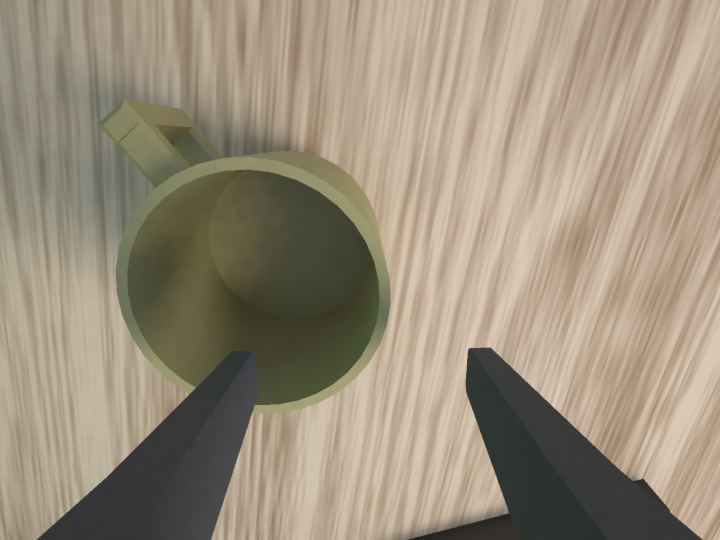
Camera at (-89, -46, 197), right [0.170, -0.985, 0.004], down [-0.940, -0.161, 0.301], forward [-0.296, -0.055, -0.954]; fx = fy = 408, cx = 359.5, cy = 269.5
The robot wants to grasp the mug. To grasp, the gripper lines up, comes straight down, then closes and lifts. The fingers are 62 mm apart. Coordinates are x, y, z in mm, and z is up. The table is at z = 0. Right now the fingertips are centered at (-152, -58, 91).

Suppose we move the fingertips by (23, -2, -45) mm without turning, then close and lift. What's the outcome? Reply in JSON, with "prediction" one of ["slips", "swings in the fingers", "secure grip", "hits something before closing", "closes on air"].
{"prediction": "secure grip"}

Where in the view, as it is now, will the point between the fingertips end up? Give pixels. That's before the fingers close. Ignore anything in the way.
(376, 256)

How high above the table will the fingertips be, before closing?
46 mm

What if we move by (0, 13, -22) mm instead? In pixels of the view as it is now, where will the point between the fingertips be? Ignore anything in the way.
(325, 330)

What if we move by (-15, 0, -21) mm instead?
(354, 374)

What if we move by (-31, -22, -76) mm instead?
(393, 348)
